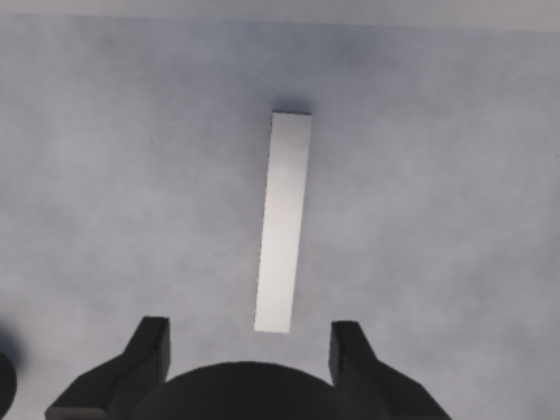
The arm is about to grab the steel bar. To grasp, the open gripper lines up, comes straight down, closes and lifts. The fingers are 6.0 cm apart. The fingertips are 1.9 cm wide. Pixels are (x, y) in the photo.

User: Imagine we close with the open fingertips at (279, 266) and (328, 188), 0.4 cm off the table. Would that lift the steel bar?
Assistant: No
